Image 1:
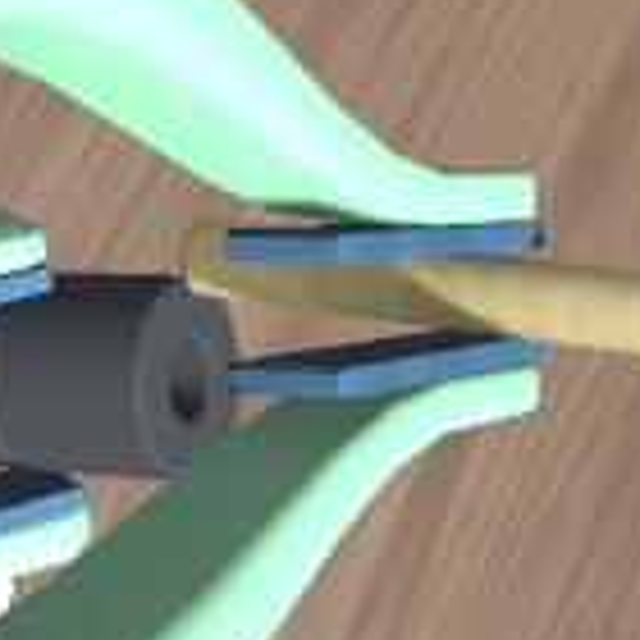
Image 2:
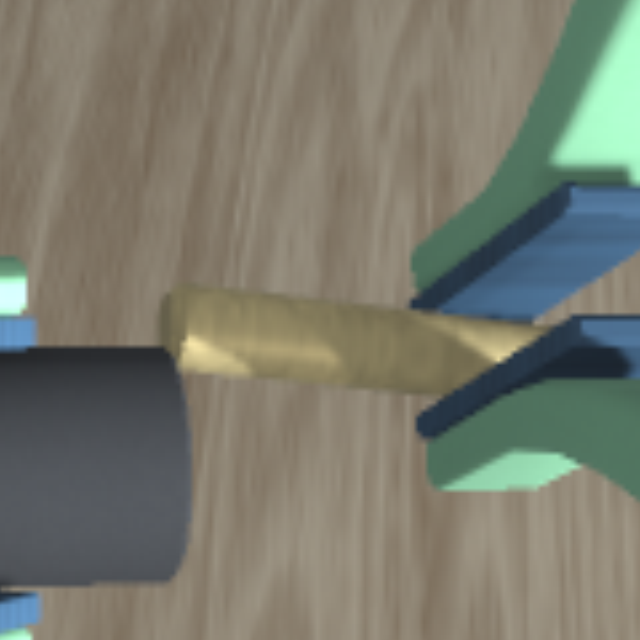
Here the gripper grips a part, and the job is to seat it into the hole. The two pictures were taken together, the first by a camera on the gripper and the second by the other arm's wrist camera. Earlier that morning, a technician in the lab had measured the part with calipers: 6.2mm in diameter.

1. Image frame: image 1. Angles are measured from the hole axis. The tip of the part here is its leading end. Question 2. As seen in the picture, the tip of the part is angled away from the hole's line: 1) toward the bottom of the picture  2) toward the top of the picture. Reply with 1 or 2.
2

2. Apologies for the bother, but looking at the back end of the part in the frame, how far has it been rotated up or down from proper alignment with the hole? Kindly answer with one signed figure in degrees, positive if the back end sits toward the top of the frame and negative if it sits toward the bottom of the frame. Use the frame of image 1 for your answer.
-5°

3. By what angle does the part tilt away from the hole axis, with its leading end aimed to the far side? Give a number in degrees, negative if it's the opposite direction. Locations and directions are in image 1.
-4
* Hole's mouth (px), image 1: (192, 379)
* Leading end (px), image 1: (194, 254)
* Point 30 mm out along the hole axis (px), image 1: (515, 393)
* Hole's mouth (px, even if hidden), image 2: (167, 464)
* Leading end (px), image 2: (165, 324)
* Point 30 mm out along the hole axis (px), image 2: (559, 455)
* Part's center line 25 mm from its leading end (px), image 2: (483, 360)
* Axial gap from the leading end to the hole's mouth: 0.4 mm
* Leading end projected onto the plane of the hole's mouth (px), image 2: (159, 324)
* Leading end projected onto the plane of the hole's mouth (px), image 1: (189, 254)
